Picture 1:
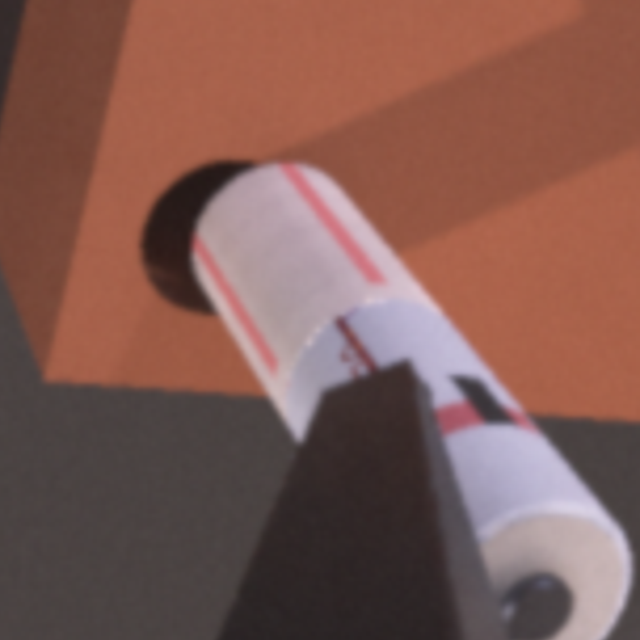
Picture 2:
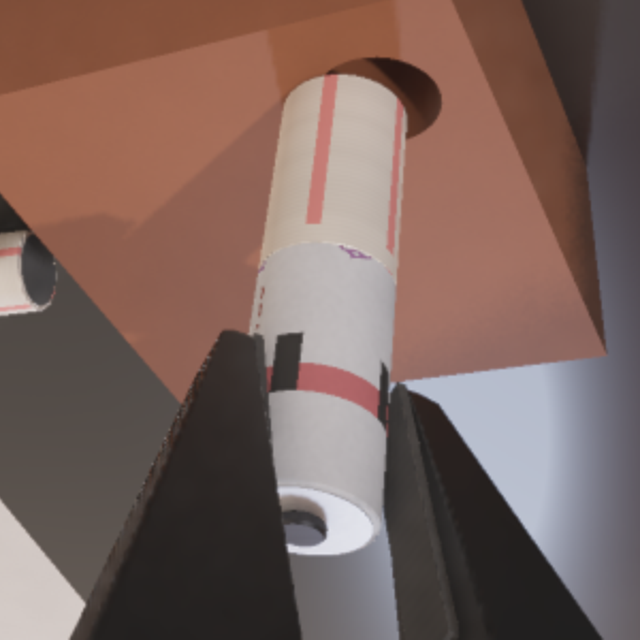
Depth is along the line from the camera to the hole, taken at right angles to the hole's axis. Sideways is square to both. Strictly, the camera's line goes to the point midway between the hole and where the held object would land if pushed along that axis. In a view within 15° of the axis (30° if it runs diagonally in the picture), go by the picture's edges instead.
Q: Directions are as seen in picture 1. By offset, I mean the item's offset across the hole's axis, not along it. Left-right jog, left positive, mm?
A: 3 mm

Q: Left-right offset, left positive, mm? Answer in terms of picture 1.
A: -3 mm

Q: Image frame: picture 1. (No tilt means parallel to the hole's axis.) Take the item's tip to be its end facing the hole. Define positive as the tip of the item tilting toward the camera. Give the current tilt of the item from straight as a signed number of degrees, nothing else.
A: 2

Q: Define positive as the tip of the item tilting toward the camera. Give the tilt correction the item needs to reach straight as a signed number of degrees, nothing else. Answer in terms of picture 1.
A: -2

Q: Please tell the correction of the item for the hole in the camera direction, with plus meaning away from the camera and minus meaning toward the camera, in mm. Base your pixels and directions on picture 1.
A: -2 mm

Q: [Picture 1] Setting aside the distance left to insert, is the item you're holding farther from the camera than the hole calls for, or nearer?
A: Farther

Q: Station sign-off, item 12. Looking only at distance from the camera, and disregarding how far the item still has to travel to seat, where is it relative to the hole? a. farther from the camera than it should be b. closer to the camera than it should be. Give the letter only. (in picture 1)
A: a
